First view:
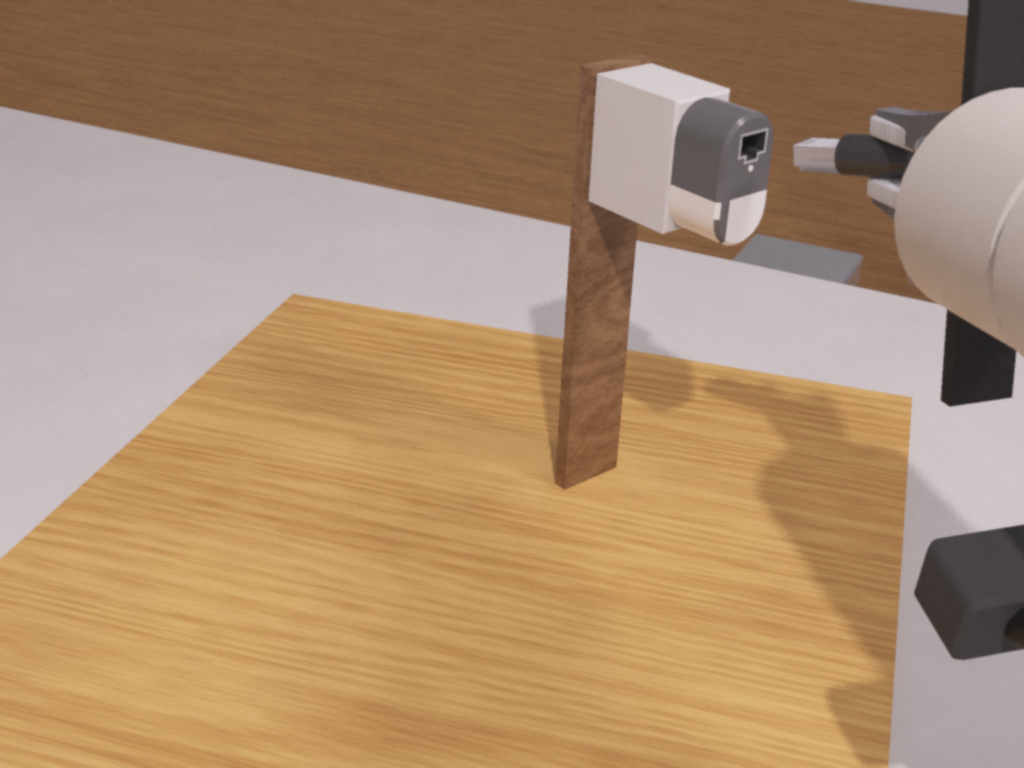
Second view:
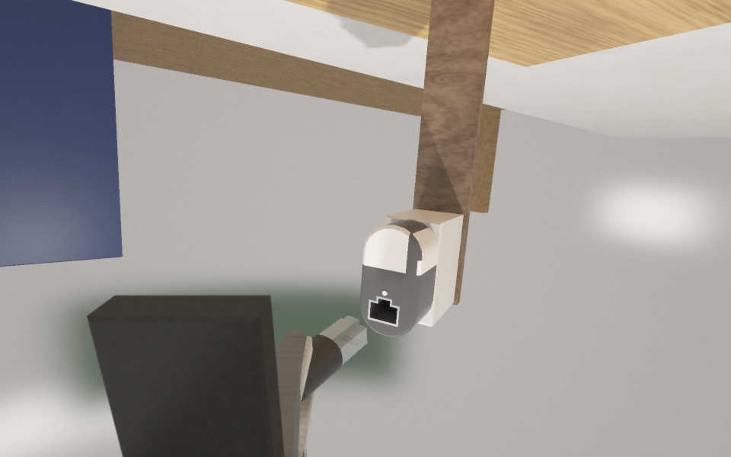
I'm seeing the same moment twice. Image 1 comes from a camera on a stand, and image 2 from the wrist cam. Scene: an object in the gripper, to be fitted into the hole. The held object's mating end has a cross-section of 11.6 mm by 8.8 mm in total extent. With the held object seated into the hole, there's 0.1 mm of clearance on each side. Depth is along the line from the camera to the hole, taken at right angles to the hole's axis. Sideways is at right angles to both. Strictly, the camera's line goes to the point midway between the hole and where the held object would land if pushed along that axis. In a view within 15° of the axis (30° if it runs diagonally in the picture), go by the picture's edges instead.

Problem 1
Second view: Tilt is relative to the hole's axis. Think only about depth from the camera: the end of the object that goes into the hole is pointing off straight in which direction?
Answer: Toward the camera
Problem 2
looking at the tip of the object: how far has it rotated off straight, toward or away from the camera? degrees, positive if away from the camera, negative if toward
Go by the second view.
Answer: -14°
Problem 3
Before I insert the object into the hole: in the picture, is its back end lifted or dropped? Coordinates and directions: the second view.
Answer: Dropped
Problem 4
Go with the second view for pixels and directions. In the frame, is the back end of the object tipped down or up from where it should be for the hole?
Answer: down
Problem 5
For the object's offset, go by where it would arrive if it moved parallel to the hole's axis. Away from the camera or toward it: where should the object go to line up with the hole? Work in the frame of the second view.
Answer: Toward it
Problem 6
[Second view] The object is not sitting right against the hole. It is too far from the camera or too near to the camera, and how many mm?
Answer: Too far from the camera, by 4 mm.
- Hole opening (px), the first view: (753, 143)
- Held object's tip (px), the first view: (802, 151)
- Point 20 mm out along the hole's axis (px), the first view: (800, 160)
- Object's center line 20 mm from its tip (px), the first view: (859, 155)
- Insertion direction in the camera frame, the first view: [-0.63, -0.39, 0.67]
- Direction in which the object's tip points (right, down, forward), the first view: [-0.74, -0.17, 0.66]
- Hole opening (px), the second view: (383, 312)
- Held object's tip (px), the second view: (354, 329)
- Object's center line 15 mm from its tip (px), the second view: (327, 351)
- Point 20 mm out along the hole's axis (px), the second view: (360, 330)
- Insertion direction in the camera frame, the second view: [0.45, -0.13, 0.88]
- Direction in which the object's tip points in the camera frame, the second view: [0.58, -0.29, 0.76]
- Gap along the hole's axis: 18 mm
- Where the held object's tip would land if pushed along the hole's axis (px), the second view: (375, 314)
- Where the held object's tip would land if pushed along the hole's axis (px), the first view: (760, 137)
